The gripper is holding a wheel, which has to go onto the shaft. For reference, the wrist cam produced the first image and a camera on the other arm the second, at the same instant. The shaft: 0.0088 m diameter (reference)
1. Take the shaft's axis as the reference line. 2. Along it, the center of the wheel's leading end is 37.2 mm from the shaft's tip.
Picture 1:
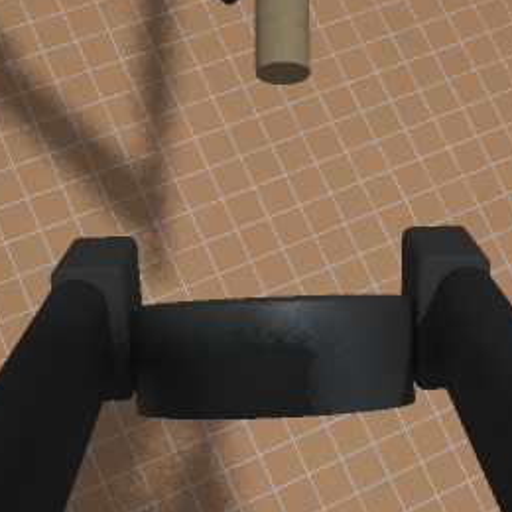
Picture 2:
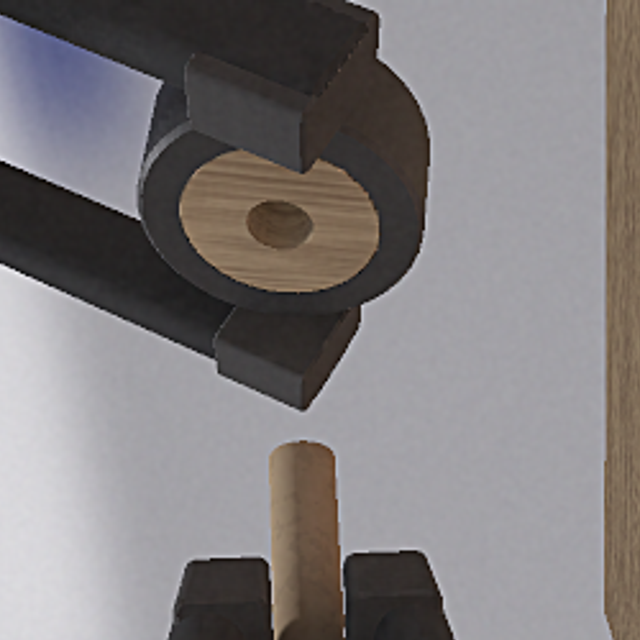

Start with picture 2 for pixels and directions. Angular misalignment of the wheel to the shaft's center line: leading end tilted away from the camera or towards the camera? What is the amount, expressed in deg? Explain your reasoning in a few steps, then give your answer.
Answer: Leading end at (280, 225)
10 mm back along its center line: (287, 173)
If it were straight, that would be at (277, 172)
The difference has a component of 1.3 px away from the camera
At about 5.04 px/mm, that's 1.3 / 5.04 = 0.3 mm
Its rear end leans asin(0.3 / 10) = 2° that way, so its leading end points towards the camera
So: Towards, 2°
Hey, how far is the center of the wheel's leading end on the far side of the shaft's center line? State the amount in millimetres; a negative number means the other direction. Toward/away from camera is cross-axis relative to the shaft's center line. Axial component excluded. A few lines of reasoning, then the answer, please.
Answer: Picture 2: leading end at (280, 225), shaft at (301, 458)
Picture 1: leading end at (272, 302), shaft at (283, 73)
Let g be the gap along the axis, d the offset away from picture 2's camera, and s the offset to the right in picture 2
s ≈ -1.7 mm
In picture 2 it looks 33.1 mm out along the axis: 0.86 g - 0.52 d = 33.1
In picture 1 it looks -2.3 mm across the axis (right is positive): 1.0 d - 0.03 s = -2.3
Solving: g = 37.1 mm, d = -2.4 mm
So: -2.4
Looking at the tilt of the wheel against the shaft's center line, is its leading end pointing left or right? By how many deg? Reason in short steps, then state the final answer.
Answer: Leading end at (280, 225)
10 mm back along its center line: (287, 173)
If it were straight, that would be at (277, 172)
The difference has a component of 9.6 px right
At about 6.84 px/mm, that's 9.6 / 6.84 = 1.4 mm
Its rear end leans asin(1.4 / 10) = 8° that way, so its leading end points left
So: Left, 8°
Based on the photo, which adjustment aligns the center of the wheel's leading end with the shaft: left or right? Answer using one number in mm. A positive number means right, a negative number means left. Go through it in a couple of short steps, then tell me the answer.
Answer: Leading end at (280, 225), shaft at (301, 458)
Gap along the axis ≈ 37.2 mm
Pushed straight on, it lands at (288, 449)
Its miss has a component of 12.9 px left
Scale that way ≈ 7.61 px/mm
Offset = 12.9 / 7.61 = 1.7 mm
So: +1.7
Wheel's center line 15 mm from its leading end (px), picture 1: (276, 402)
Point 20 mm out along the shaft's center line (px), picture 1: (285, 194)
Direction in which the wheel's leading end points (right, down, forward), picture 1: [-0.04, -1.00, 0.04]
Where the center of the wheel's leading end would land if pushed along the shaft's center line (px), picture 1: (268, 69)
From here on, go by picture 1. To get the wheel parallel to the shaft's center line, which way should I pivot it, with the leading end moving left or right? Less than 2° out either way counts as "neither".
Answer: neither
